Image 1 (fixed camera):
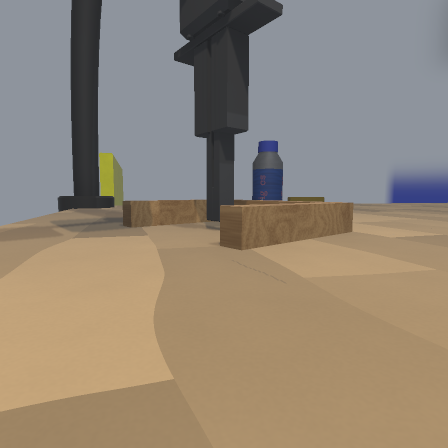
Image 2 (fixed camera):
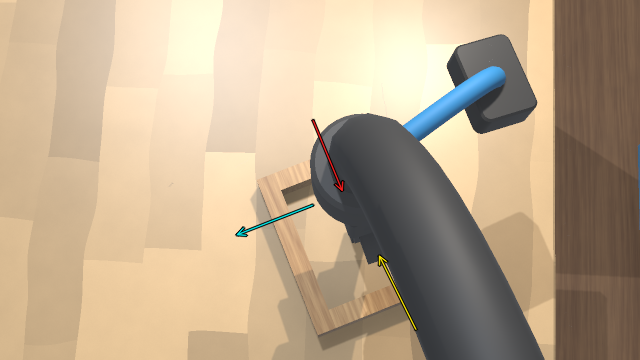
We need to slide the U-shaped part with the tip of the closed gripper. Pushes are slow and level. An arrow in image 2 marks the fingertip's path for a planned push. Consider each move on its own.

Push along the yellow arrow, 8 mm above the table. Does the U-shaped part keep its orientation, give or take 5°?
No

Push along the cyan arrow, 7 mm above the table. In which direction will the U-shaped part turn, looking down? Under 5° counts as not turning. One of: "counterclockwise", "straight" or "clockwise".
counterclockwise
